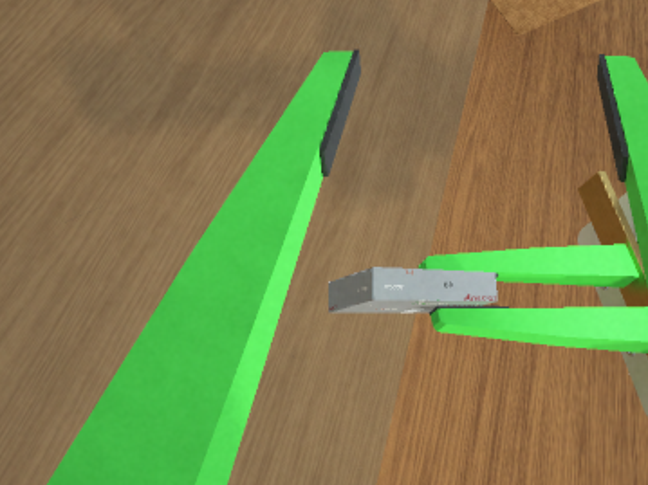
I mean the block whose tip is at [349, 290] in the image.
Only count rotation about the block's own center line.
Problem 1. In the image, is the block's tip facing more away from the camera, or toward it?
Toward
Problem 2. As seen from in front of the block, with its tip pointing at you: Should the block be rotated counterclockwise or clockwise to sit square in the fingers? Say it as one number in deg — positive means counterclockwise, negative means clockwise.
+18
